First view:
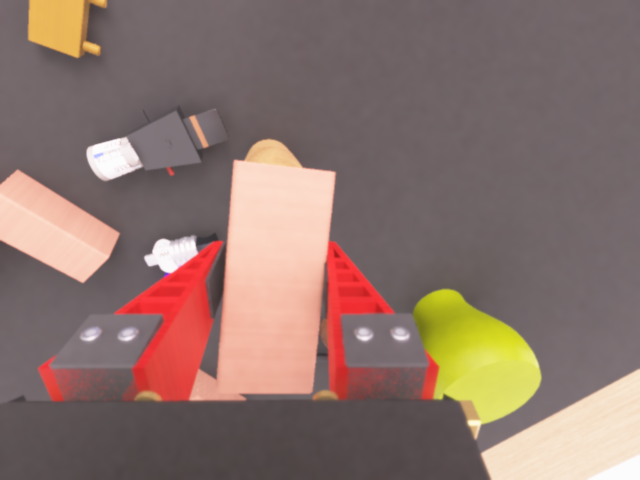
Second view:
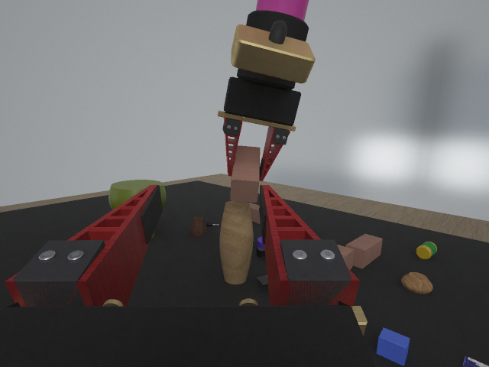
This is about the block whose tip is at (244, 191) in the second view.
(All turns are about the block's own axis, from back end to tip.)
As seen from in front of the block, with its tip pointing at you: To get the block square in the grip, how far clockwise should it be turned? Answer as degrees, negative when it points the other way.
10
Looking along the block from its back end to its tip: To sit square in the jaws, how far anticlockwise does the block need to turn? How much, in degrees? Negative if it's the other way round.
10
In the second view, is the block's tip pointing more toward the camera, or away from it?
toward
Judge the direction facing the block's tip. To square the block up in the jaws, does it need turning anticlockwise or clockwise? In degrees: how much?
10 degrees clockwise
